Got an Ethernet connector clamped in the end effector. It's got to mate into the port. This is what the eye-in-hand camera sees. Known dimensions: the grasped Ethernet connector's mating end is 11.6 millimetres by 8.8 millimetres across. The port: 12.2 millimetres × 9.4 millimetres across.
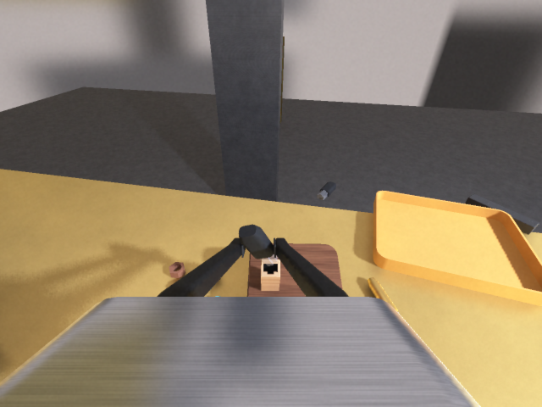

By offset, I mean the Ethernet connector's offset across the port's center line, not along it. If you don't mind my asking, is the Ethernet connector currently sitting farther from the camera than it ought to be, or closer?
farther

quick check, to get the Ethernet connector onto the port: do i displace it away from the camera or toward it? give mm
toward the camera, 2.9 mm

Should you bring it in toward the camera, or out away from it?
In toward the camera

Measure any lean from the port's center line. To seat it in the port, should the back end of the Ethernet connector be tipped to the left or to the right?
right

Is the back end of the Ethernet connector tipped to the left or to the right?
left

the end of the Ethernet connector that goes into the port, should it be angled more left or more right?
left
